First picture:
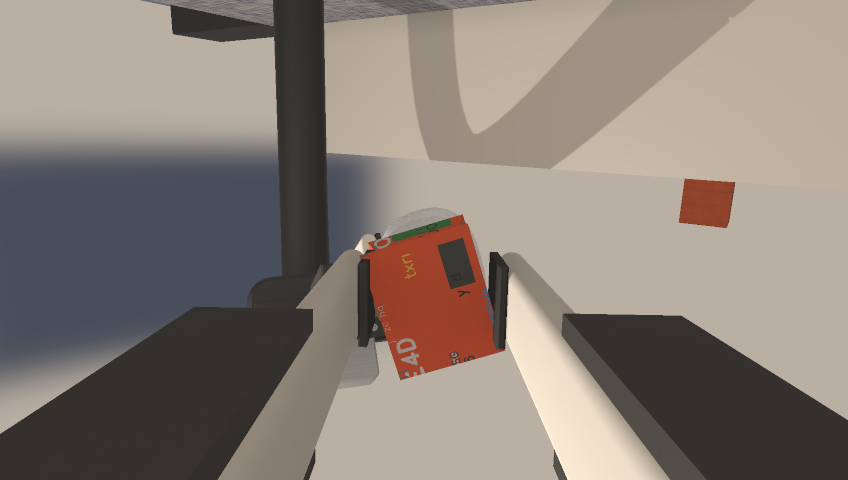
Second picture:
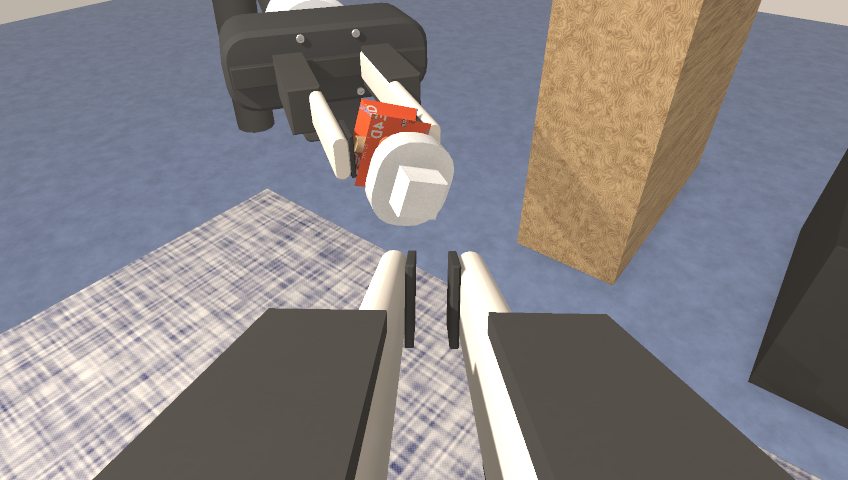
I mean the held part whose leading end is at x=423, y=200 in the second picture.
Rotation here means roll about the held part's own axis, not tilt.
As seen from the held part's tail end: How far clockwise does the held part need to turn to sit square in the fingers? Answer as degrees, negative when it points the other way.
18
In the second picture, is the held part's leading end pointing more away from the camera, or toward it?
toward
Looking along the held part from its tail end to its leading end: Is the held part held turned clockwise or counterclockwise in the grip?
counterclockwise
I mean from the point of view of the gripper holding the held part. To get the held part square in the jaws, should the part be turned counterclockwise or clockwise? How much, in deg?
clockwise, 18°
